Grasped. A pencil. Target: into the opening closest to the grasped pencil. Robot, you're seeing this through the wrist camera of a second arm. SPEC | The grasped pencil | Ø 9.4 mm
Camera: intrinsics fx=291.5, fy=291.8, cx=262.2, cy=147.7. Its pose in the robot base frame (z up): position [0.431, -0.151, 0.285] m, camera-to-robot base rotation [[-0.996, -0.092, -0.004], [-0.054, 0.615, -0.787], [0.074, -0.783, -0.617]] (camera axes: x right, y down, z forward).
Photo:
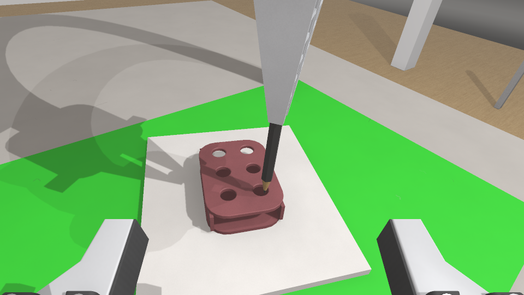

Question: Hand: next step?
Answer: Tilt the pencil's top 2° left and 3° away from the camera, pivoting on its lower end. Shift the pencil 3.5 mm left and 4.3 mm away from the camera. Then guide it straight in.
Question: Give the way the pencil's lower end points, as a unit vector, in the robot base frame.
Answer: [0.04, -0.05, -1.00]
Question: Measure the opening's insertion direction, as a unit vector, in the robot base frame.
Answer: [0.00, 0.00, -1.00]
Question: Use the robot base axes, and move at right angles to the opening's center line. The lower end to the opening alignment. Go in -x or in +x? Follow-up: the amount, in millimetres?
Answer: +x, 3.4 mm
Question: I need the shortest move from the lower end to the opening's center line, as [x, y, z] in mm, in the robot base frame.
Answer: [3.4, -4.4, 0.0]
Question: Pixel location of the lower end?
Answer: [264, 192]
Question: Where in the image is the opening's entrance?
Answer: [260, 189]
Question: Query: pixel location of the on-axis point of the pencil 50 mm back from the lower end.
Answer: [272, 148]
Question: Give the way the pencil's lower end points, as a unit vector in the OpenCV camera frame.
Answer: [-0.11, 0.75, 0.65]
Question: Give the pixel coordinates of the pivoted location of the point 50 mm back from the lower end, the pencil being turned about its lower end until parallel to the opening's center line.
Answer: [269, 145]
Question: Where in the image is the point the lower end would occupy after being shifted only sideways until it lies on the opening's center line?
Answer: [260, 188]
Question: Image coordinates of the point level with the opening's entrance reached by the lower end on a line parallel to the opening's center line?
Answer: [264, 193]
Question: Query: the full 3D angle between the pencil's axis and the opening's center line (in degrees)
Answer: 3°
